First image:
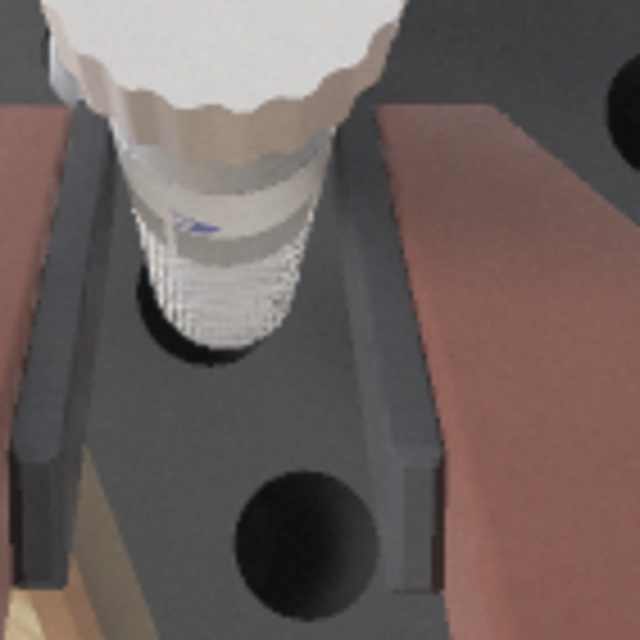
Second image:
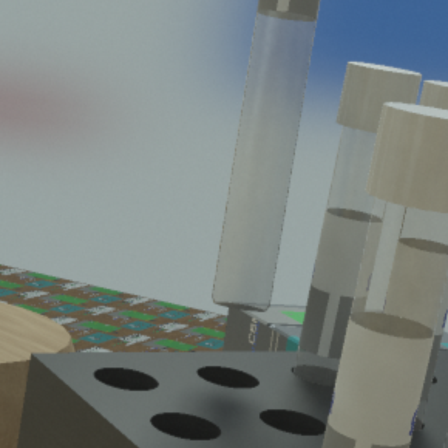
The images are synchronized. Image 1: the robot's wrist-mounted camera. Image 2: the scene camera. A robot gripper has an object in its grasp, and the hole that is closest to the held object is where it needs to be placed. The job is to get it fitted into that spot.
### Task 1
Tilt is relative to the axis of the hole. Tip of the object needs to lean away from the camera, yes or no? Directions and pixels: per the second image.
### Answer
Yes

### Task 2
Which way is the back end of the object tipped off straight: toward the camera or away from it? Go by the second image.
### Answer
The back end is tipped away from the camera.

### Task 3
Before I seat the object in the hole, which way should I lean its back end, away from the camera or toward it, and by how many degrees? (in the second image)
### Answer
Toward the camera, by 9 degrees.

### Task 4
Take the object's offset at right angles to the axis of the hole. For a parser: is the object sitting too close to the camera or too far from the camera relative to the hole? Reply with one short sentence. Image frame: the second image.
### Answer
It is too far from the camera.

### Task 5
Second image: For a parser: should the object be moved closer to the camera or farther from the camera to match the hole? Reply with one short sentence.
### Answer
It should be moved closer to the camera.

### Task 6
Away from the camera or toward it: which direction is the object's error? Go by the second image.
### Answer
Away from the camera.
